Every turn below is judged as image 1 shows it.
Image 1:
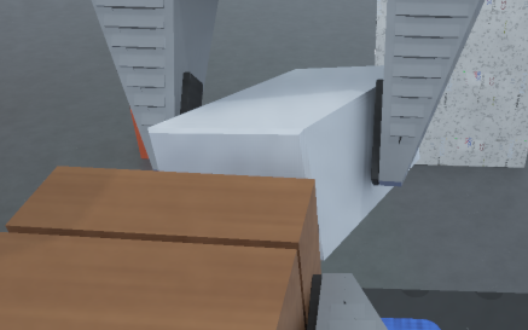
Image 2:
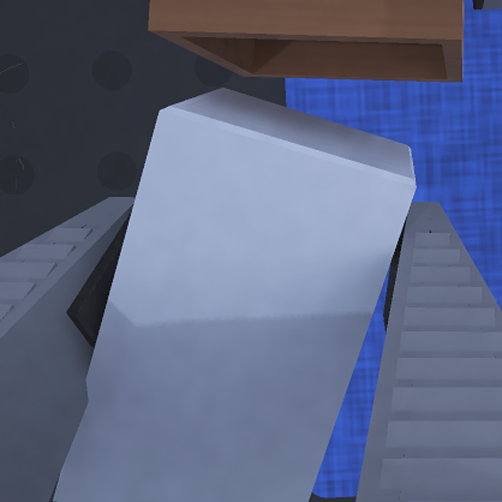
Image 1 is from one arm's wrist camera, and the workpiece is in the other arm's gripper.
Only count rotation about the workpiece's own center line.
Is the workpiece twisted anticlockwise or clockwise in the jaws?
Anticlockwise

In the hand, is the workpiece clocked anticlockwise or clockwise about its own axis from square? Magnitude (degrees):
Anticlockwise, 8°
